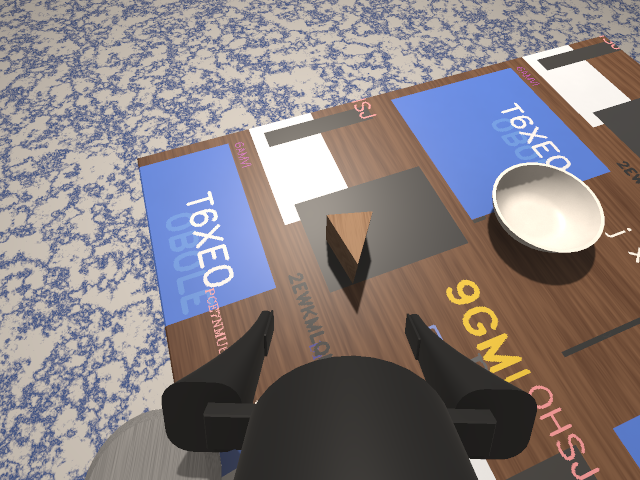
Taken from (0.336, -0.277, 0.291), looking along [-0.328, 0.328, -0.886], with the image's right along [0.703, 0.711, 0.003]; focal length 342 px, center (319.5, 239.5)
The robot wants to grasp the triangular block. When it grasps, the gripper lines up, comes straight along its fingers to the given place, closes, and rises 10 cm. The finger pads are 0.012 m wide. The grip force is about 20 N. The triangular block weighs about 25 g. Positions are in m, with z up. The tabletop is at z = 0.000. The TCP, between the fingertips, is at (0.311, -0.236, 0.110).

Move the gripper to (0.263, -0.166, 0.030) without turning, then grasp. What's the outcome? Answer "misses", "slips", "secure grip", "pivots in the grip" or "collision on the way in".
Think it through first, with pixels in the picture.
Open fingertips: (310, 246) and (392, 248)
Their height above the table: 0.030 m
Way in: clear.
The fingers overlap it by 0.025 m from their tips.
Width at the pads: 0.021 m
Once gripped, the pads press on it about 25° from head-on.
Weight: about 25 g
Center of mass: (350, 241)
The pads can hold that.
Answer: secure grip

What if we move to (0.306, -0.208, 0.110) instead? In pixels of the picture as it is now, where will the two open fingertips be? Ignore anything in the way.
(305, 278) and (429, 281)

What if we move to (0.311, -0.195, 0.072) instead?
(327, 290) and (431, 292)

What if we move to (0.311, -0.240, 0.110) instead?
(269, 324) and (401, 327)

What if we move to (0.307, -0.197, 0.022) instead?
(321, 309) and (408, 311)

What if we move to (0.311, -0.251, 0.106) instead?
(254, 340) and (386, 343)

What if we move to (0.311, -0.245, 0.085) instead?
(267, 341) and (386, 344)

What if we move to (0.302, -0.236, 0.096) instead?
(265, 314) and (387, 317)
